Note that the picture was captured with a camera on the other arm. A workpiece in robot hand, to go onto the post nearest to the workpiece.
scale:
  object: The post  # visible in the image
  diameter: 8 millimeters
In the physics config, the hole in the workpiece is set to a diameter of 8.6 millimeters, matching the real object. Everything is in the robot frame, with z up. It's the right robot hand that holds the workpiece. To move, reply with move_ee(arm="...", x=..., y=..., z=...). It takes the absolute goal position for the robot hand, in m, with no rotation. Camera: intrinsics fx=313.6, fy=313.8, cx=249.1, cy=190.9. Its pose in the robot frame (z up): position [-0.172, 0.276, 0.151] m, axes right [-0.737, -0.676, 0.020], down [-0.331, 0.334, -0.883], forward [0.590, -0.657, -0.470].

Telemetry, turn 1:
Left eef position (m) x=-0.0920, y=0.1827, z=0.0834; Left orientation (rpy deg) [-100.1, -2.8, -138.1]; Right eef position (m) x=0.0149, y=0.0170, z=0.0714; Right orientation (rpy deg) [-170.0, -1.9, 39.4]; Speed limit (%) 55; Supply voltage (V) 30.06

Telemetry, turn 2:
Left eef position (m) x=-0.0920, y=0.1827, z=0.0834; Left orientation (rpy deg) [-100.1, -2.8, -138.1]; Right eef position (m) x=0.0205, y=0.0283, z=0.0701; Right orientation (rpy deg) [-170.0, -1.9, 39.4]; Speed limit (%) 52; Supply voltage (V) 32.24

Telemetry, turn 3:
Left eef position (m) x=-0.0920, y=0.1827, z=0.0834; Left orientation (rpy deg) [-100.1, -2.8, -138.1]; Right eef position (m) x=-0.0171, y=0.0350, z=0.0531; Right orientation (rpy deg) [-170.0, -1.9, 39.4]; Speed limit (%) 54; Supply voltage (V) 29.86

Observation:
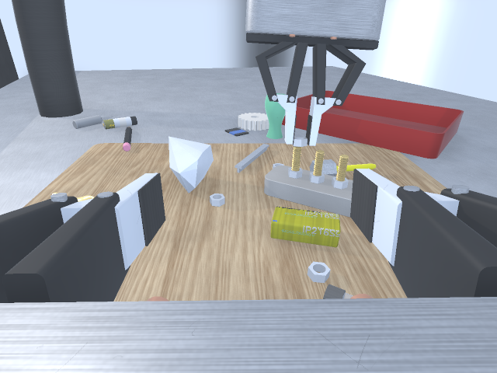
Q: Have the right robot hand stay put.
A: move_ee(arm="right", x=-0.0171, y=0.0350, z=0.0531)
